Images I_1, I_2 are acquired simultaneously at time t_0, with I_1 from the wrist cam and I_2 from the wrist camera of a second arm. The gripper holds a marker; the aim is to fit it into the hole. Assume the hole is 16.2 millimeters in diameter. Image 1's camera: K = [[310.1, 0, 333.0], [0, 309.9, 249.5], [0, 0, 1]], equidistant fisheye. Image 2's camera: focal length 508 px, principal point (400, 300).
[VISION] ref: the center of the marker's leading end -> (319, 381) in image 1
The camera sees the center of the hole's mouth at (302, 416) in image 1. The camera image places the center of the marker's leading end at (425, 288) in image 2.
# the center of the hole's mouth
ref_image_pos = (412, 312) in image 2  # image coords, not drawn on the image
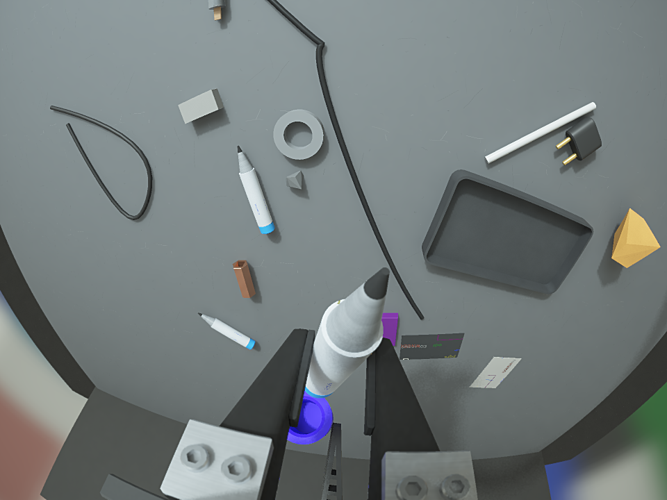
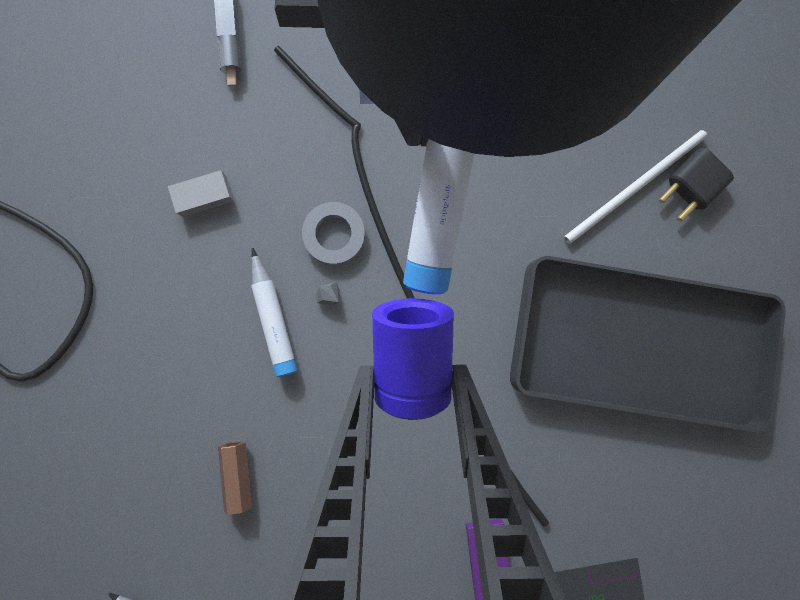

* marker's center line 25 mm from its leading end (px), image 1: (327, 368)
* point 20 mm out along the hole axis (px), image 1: (296, 415)
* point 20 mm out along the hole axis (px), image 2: (413, 249)
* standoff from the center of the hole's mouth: 2.0 mm
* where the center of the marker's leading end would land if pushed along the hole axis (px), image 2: (424, 294)
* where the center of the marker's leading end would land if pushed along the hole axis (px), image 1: (319, 382)
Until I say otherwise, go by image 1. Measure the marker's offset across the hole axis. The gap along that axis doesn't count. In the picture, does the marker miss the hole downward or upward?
It misses upward in the picture.
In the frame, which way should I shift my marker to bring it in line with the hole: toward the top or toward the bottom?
bottom
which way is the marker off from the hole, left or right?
right
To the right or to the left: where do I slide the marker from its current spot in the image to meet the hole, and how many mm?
To the left, 7.0 mm
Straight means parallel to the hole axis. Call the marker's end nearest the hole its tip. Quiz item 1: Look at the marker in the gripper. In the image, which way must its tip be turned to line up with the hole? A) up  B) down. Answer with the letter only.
A
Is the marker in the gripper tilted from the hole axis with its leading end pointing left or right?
left
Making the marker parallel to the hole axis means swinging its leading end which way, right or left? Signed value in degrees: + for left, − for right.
-10
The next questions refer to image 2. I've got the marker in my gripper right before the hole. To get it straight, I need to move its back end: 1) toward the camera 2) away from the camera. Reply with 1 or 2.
1
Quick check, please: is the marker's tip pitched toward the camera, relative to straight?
Yes
